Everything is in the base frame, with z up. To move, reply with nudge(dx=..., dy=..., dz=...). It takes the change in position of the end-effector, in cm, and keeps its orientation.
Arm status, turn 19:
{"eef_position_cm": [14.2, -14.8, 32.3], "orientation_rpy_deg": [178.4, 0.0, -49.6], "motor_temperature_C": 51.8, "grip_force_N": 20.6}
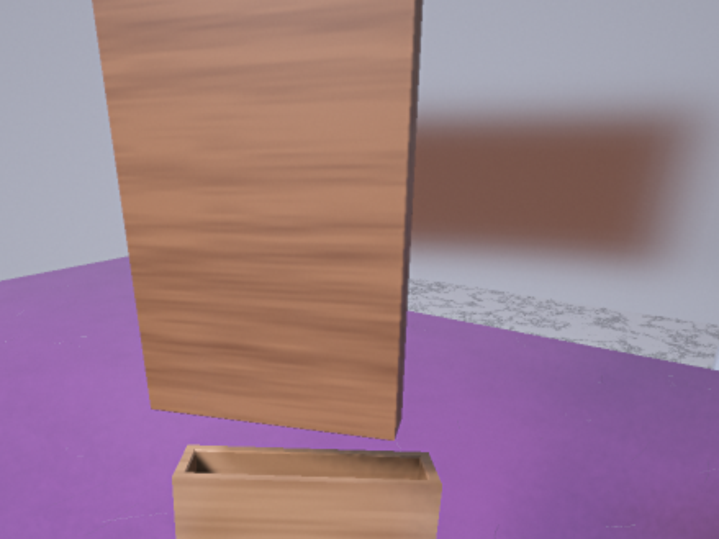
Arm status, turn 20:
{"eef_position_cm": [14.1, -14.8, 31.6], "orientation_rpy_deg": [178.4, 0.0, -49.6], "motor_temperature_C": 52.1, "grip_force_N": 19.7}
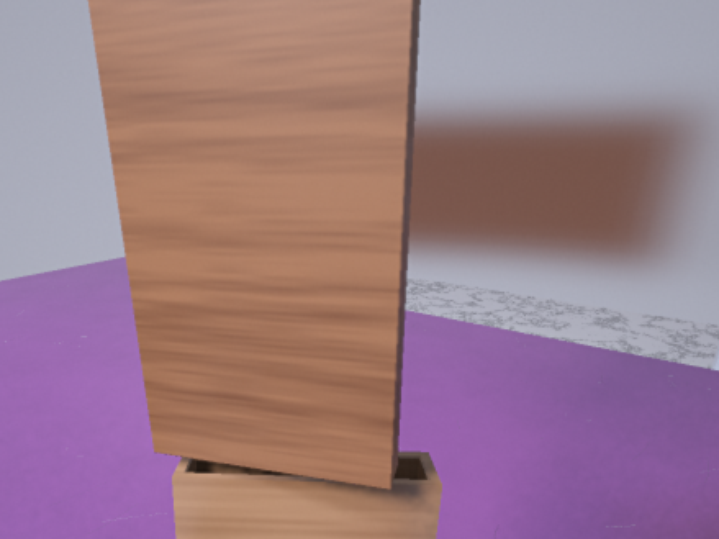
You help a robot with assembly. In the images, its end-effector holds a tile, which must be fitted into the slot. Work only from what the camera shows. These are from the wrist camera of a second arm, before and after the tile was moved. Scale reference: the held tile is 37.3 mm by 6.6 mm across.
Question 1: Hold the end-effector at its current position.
nudge(dx=0.0, dy=0.0, dz=0.0)

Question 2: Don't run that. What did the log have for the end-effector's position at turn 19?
[14.2, -14.8, 32.3]
